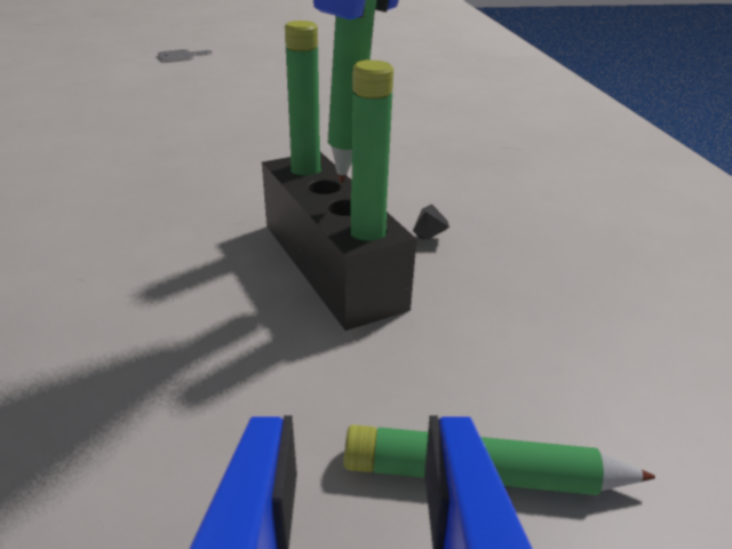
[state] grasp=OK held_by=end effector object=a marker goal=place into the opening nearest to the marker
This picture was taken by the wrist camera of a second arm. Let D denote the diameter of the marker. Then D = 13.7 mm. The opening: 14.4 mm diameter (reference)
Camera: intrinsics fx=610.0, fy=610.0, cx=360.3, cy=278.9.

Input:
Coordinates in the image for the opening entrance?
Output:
[345, 207]

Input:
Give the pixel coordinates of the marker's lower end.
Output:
[341, 182]

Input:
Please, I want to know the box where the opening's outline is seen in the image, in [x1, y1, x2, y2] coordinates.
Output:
[327, 199, 362, 215]

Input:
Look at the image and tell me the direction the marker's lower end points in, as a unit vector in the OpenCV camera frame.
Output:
[-0.09, 0.82, 0.57]

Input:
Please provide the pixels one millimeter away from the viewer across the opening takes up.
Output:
1.2

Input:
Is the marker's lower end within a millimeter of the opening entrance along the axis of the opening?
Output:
No

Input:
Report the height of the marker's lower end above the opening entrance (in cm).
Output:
1.1 cm

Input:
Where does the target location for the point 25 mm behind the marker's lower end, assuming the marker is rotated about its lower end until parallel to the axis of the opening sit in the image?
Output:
[341, 123]

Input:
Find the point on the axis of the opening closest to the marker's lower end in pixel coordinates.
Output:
[345, 182]

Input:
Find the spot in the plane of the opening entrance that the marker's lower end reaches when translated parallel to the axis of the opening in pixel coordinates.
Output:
[341, 207]

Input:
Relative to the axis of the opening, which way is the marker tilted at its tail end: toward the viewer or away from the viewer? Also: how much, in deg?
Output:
0°

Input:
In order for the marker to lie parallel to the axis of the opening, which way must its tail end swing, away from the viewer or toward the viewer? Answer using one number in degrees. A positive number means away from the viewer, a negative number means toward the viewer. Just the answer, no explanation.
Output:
0

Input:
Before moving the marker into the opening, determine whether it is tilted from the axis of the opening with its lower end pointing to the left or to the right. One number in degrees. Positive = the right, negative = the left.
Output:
-4

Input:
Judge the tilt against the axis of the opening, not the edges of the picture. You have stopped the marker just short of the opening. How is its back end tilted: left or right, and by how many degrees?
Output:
Right, 4°

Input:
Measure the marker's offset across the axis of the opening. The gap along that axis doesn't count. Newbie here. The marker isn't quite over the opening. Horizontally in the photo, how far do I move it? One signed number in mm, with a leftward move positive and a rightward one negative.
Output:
-1 mm

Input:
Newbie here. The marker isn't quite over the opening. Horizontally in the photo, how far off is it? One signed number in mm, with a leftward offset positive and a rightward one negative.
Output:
+1 mm
